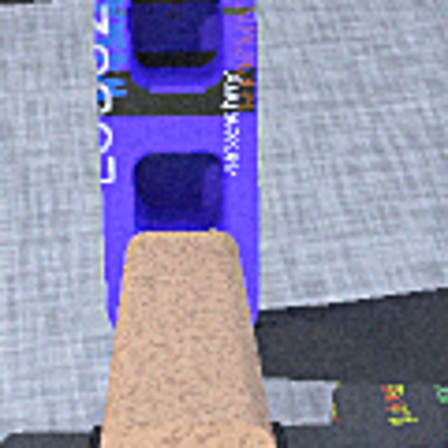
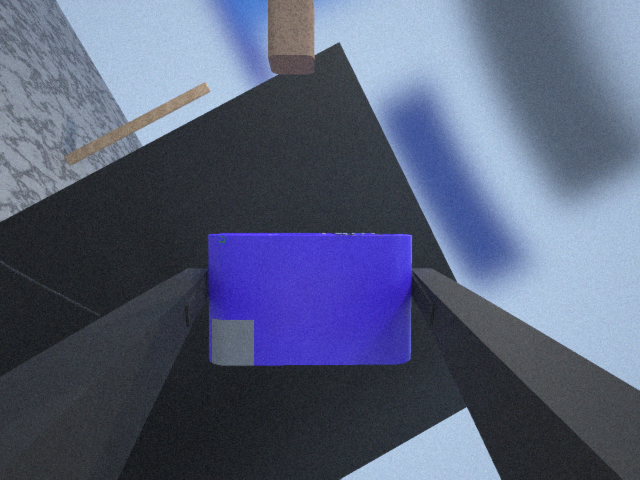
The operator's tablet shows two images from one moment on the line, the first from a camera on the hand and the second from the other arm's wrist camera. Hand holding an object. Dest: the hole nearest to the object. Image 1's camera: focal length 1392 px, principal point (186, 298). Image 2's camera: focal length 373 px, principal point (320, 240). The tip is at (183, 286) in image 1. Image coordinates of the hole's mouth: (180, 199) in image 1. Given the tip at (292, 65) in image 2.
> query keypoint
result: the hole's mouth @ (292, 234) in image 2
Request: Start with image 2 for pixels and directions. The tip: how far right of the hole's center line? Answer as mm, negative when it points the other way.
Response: 0.0
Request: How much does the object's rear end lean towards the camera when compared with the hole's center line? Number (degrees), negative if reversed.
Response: 0
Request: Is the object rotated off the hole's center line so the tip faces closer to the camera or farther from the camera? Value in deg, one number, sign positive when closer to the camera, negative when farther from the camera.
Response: 0
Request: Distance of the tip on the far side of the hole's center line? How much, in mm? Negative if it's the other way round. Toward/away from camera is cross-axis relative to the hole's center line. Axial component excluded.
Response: 0.1
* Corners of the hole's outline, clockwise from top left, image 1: (132, 154), (225, 152), (227, 243), (135, 245)
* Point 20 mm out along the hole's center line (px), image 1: (181, 225)
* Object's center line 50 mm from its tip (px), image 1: (186, 422)
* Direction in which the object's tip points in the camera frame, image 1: [-0.01, -0.28, 0.96]
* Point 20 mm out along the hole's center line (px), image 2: (292, 175)
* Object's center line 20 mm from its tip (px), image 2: (291, 4)
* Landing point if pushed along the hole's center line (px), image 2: (292, 234)
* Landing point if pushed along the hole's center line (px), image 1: (179, 199)
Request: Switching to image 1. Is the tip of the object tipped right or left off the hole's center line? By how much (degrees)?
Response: 0 degrees
